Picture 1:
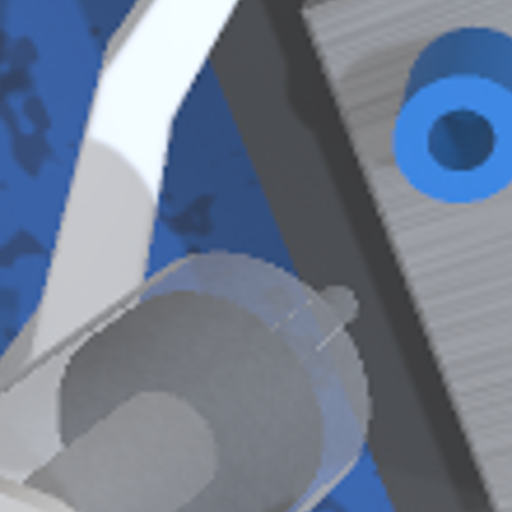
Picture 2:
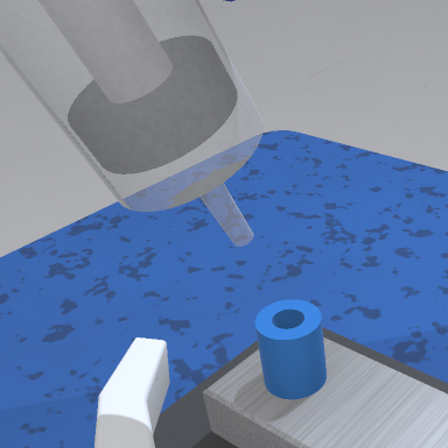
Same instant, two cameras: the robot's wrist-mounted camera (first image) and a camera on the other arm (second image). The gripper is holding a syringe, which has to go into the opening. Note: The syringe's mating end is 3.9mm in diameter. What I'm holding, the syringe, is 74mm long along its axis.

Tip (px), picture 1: (339, 303)
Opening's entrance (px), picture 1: (461, 140)
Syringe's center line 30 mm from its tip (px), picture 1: (141, 463)
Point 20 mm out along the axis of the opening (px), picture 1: (443, 229)
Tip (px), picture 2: (243, 238)
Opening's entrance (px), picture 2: (288, 318)
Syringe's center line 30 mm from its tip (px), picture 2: (124, 56)
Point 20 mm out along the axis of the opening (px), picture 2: (275, 217)
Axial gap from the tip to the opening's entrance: 22 mm
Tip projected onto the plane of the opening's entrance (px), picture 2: (262, 353)
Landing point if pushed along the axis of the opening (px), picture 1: (368, 202)
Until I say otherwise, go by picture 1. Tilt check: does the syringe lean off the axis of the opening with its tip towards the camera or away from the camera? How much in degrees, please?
Towards, 5 degrees
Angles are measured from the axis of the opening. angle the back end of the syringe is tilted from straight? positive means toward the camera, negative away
-5°
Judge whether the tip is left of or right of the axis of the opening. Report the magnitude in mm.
Left, 6 mm
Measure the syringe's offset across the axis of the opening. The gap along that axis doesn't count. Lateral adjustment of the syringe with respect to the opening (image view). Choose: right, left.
Right
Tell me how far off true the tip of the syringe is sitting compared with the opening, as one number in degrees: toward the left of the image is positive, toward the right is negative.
-20°
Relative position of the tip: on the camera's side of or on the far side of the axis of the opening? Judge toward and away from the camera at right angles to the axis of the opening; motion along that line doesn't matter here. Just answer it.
Far side
